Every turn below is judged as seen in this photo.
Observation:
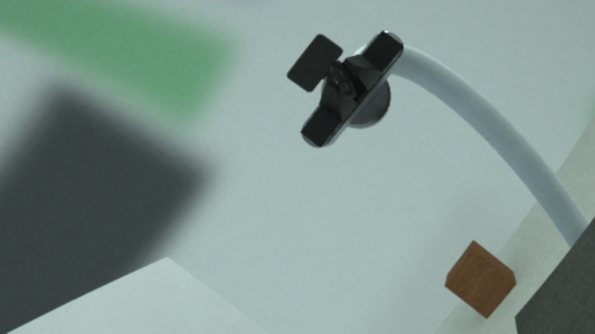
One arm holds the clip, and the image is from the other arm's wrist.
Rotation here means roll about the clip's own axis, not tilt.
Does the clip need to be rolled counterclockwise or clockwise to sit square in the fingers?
Counterclockwise
